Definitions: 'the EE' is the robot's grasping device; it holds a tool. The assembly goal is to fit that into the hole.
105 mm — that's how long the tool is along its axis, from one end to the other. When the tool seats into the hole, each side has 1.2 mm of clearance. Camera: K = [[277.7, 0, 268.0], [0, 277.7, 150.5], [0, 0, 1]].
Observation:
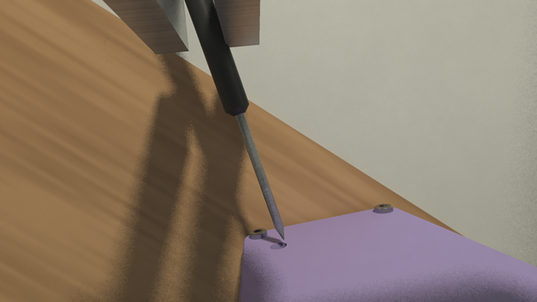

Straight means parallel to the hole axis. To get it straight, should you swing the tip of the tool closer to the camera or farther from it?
closer
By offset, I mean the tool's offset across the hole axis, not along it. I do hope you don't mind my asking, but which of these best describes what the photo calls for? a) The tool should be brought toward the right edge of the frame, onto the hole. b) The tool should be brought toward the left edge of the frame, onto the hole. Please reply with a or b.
b
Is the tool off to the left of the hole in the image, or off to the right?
It's off to the right.
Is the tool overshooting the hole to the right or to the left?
right
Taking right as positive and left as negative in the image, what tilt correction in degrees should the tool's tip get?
-8.9°
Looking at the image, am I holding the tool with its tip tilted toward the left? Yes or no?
No
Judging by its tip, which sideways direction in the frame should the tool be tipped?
Left
